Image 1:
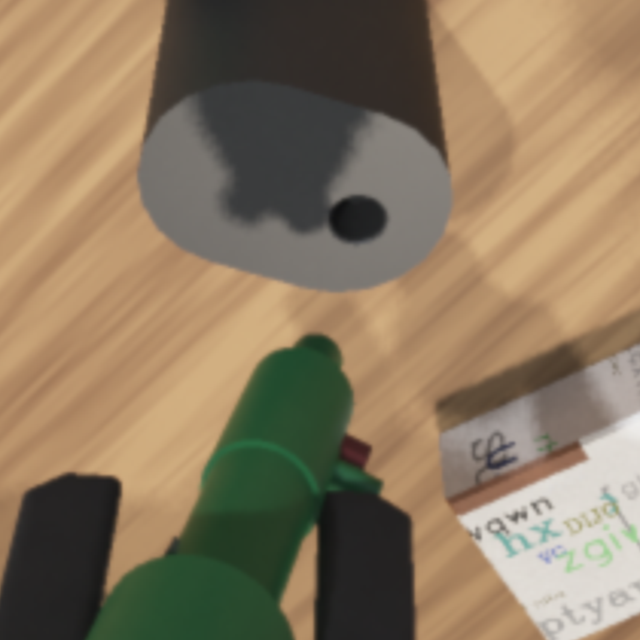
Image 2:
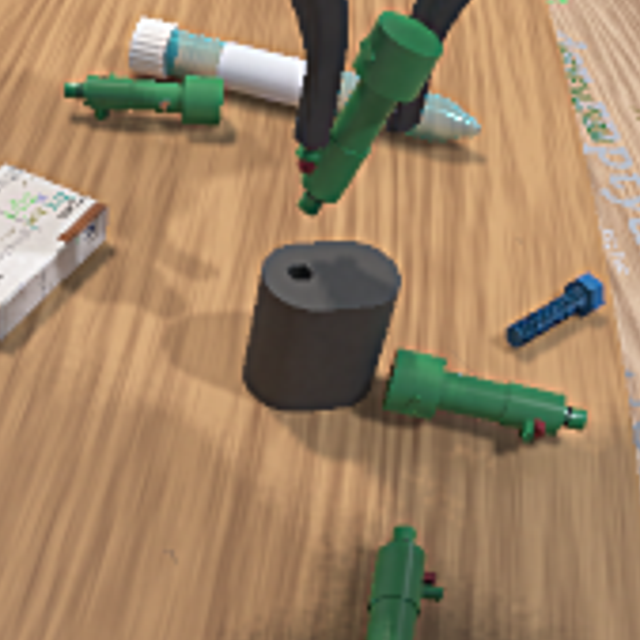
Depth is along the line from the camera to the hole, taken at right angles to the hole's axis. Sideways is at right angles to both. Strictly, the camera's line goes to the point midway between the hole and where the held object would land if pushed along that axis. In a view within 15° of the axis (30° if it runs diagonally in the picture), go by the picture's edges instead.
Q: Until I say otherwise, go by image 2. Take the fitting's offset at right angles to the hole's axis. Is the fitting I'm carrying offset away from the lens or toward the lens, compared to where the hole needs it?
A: It's offset away from the lens.
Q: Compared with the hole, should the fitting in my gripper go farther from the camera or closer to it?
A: It should go closer to the camera.
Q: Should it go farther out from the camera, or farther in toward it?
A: Farther in toward the camera, 6.8 mm.
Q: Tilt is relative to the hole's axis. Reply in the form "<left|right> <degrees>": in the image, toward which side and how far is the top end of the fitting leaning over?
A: right 17
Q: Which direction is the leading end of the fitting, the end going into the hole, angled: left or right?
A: left
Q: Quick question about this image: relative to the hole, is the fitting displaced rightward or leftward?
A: It's displaced leftward.
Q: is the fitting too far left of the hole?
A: yes
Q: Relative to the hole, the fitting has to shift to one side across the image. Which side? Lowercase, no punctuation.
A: right
